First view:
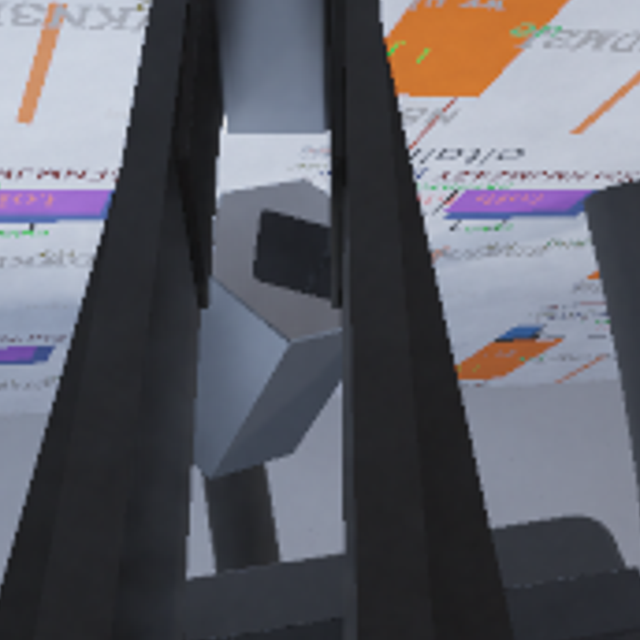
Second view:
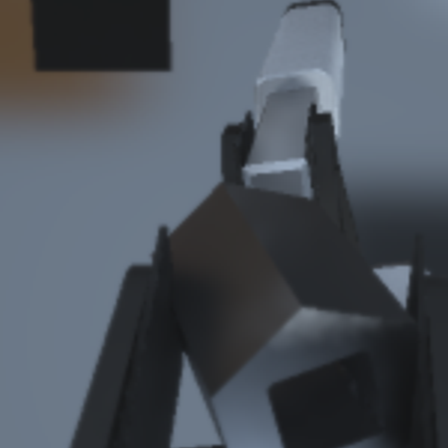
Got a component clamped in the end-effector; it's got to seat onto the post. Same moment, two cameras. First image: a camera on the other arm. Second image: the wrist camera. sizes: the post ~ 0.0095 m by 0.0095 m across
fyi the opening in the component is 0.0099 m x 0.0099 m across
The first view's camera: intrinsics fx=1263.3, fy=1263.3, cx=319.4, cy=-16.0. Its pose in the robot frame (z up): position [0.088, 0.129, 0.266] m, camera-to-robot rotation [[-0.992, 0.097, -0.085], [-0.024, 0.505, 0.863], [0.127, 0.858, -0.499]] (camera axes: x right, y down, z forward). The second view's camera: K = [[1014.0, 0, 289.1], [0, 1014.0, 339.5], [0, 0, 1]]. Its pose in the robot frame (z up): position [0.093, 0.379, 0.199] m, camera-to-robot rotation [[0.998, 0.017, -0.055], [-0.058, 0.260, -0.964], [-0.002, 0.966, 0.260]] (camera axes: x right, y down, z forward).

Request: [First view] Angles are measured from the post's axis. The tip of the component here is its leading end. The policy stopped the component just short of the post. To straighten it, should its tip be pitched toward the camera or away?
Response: Its tip should be pitched toward the camera.

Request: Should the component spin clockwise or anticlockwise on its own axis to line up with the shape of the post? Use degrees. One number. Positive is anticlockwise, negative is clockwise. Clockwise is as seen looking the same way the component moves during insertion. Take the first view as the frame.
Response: -5

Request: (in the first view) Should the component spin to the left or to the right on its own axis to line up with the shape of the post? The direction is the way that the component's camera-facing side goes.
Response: right

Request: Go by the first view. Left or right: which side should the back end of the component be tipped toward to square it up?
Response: Right

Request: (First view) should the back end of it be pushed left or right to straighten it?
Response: right

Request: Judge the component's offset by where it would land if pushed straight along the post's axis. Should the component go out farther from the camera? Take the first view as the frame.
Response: No

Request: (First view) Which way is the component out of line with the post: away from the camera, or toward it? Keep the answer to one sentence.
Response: It is out of line away from the camera.
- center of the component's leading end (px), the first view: [299, 254]
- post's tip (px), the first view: [276, 97]
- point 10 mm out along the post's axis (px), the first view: [279, 158]
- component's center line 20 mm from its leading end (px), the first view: [245, 350]
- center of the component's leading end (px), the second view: [244, 268]
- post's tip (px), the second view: [278, 196]
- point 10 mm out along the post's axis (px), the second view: [273, 218]
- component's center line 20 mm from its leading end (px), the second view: [295, 354]
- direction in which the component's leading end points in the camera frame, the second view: [-0.29, -0.49, 0.82]
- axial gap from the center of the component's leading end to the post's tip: 31 mm
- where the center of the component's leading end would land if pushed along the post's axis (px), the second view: [265, 186]
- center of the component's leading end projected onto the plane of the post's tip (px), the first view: [294, 83]

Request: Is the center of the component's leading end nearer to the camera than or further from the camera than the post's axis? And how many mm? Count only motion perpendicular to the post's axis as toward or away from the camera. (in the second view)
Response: 1 mm nearer

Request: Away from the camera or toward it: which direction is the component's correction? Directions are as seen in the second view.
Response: Away from the camera.
